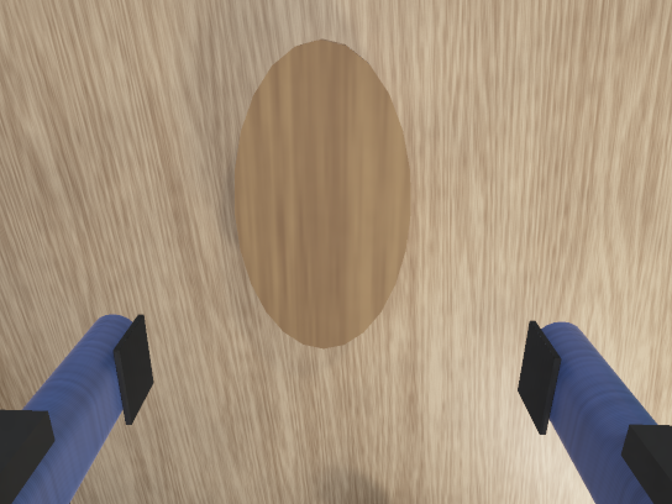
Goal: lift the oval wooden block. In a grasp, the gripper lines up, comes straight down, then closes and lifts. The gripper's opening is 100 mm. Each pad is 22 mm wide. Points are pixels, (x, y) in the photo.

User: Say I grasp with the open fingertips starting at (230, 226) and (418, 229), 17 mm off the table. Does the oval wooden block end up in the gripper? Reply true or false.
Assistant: true
